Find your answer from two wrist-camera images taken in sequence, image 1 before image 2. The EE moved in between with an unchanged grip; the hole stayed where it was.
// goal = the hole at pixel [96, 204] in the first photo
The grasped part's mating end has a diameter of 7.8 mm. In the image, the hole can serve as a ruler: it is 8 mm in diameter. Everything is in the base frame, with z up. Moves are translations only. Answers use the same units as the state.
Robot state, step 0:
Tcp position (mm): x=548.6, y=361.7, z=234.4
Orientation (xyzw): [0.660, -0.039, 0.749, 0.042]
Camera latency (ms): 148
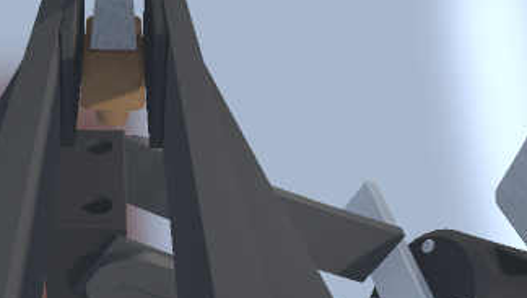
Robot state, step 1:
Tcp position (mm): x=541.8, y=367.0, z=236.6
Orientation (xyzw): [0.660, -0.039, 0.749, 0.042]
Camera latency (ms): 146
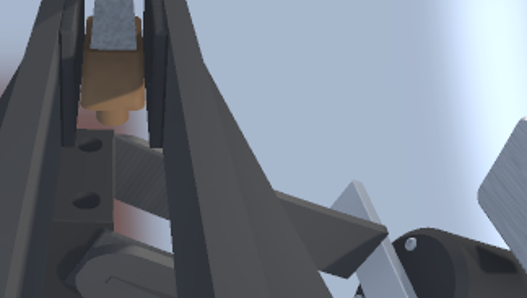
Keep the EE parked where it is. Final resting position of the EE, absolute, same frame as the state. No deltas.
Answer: x=541.8, y=367.0, z=236.6
